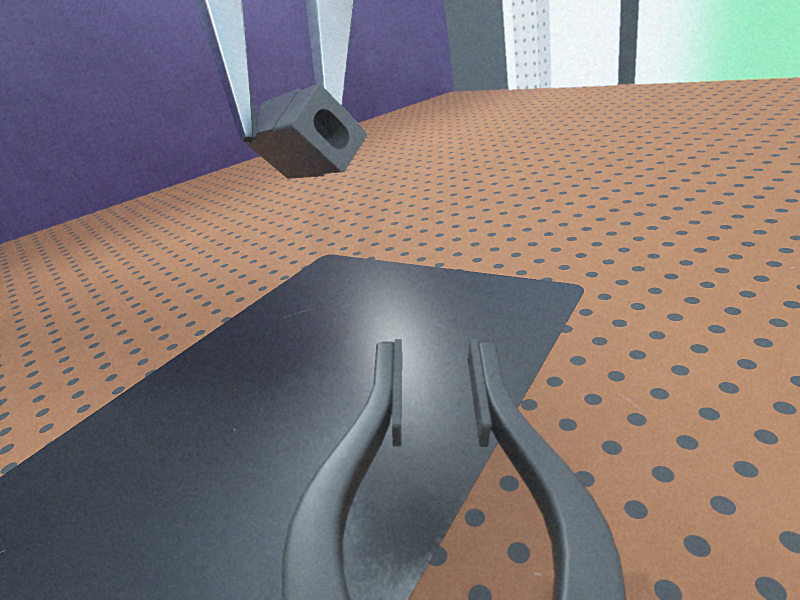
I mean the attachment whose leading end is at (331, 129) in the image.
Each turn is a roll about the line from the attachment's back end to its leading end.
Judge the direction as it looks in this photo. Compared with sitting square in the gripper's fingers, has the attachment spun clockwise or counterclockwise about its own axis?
clockwise
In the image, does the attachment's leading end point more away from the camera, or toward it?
toward
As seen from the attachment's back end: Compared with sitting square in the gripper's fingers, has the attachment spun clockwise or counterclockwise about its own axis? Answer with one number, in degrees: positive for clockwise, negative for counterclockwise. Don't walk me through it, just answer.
-32
